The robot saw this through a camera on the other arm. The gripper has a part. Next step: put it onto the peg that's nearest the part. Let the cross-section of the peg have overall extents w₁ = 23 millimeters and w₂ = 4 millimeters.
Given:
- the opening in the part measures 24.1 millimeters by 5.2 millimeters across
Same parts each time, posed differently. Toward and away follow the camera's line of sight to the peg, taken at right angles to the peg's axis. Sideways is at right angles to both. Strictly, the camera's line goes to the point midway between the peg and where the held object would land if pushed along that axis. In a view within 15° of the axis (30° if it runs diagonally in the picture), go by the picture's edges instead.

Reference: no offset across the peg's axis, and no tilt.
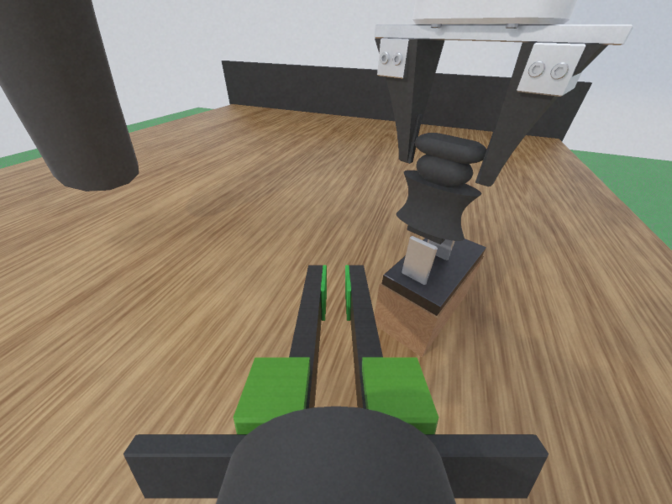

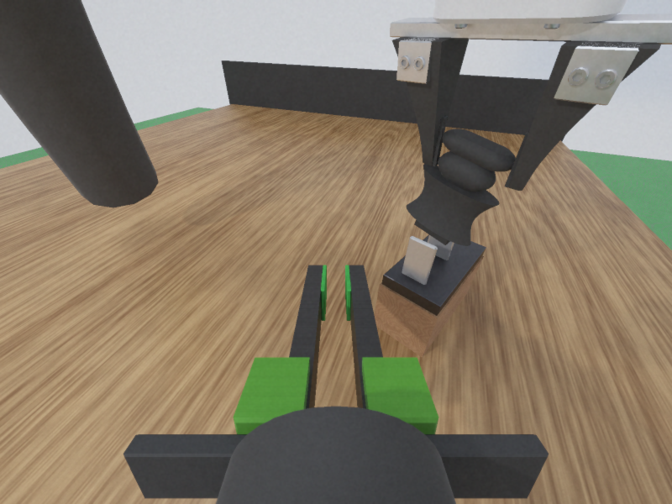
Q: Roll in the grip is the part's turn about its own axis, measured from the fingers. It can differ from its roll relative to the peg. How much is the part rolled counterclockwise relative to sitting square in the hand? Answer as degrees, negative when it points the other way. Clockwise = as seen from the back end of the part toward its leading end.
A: -3

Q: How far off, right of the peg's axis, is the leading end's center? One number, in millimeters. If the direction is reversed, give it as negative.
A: 4
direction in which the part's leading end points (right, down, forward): [-0.16, 0.69, 0.70]

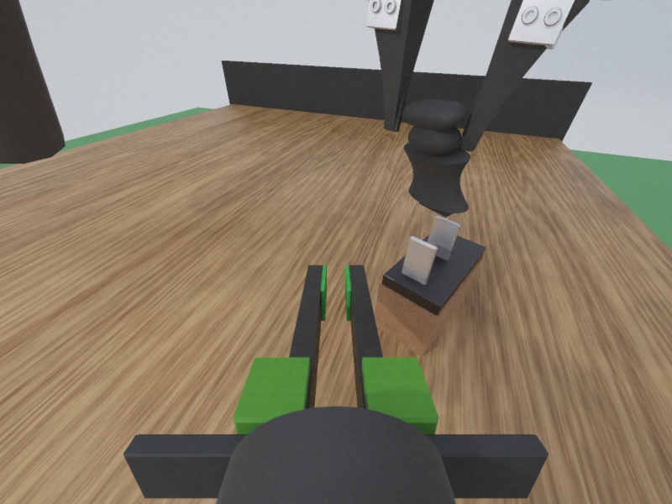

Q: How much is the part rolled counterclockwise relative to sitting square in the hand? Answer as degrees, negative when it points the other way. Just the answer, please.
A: -28

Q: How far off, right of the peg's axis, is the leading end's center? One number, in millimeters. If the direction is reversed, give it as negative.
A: 2
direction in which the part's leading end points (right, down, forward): [0.27, 0.74, 0.62]

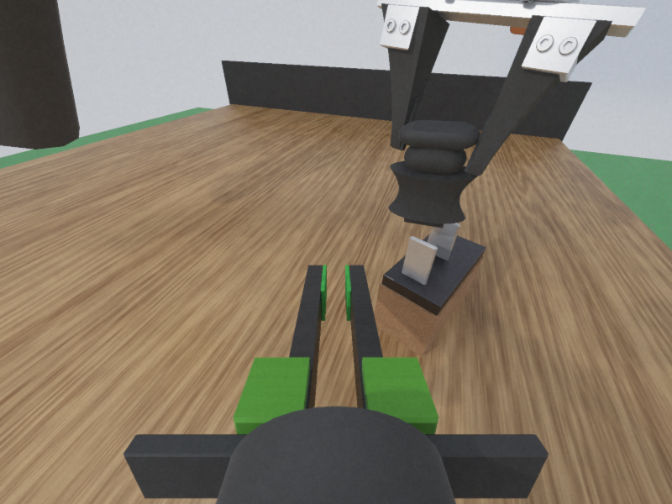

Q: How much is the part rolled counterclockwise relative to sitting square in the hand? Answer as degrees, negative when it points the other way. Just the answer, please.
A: 17

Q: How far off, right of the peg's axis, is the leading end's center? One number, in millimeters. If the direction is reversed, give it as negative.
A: -4
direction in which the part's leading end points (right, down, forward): [0.11, 0.68, 0.72]

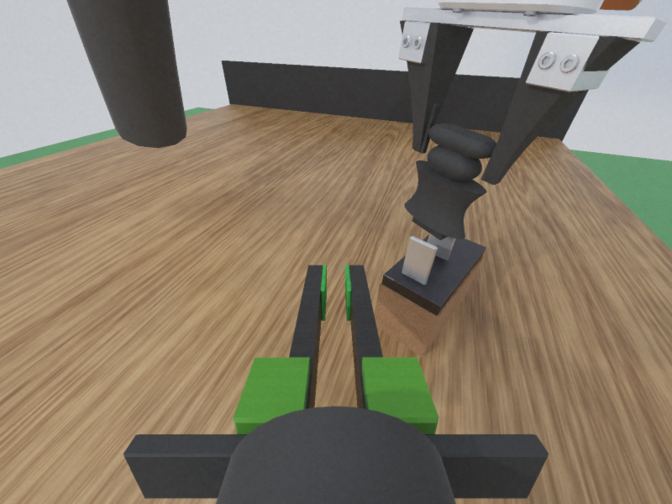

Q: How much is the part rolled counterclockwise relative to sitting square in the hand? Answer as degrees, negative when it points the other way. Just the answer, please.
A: -2

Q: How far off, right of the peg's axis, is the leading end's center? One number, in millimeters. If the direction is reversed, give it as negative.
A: 1
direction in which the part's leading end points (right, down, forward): [-0.08, 0.76, 0.64]

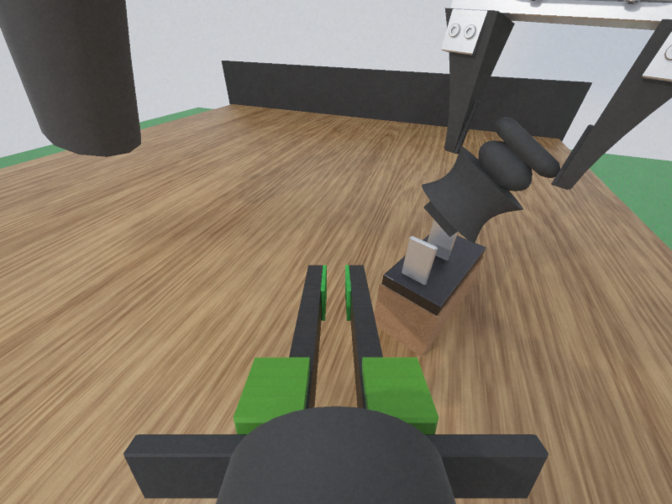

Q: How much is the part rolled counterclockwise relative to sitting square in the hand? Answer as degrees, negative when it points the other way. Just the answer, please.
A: 3

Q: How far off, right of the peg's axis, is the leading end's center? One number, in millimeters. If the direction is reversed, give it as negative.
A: 6
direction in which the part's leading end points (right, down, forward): [-0.52, 0.56, 0.65]

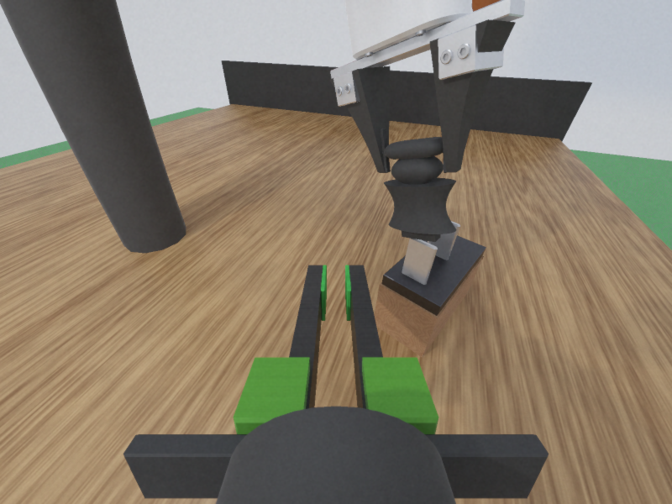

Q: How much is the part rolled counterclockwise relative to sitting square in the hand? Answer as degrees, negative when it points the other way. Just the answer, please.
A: 3

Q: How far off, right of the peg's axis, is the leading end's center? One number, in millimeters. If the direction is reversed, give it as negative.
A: -3
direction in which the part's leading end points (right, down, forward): [0.19, 0.88, 0.43]
